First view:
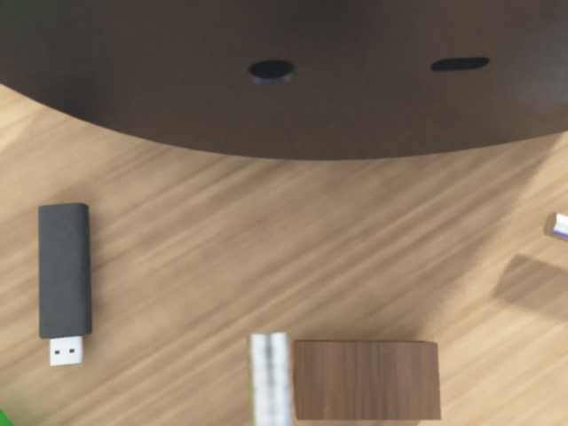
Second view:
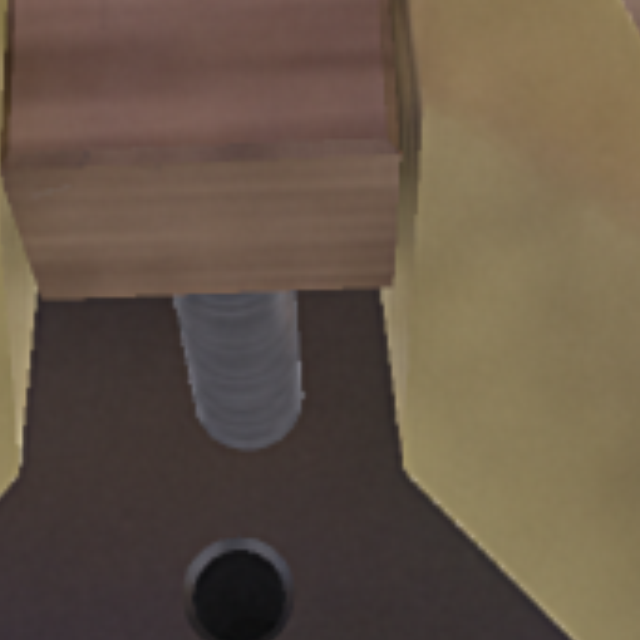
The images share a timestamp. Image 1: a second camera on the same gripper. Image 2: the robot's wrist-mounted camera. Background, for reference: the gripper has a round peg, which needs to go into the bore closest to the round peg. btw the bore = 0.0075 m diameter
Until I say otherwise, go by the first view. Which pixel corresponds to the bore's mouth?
(271, 73)
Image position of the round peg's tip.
(268, 333)
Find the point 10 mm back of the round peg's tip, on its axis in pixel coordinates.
(271, 402)
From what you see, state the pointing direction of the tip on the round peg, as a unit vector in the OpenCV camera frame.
[-0.06, -0.98, 0.20]
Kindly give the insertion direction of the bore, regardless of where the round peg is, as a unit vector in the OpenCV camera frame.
[-0.07, -0.98, 0.19]
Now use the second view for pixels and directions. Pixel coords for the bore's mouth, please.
(238, 593)
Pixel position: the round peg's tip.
(248, 397)
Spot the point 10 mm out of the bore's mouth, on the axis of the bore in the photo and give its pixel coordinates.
(230, 558)
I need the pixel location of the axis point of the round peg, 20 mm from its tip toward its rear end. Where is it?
(232, 269)
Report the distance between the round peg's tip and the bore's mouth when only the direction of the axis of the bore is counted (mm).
41.8
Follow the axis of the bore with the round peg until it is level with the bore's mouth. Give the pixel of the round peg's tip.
(278, 580)
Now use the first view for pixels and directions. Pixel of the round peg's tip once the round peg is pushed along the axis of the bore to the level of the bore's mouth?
(252, 76)
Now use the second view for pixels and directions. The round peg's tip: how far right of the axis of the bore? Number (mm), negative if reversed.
3.3
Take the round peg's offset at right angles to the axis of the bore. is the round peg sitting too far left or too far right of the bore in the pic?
too far right
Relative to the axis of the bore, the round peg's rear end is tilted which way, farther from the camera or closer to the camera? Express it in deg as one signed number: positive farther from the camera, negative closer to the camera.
-1
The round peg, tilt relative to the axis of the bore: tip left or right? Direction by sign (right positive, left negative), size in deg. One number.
-1
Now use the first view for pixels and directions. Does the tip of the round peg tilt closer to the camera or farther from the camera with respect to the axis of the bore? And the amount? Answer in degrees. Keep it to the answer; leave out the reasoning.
0°
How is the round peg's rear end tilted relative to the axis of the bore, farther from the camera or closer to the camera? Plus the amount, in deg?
0°
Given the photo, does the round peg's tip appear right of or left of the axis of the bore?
Left
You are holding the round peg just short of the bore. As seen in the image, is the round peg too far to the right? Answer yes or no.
No
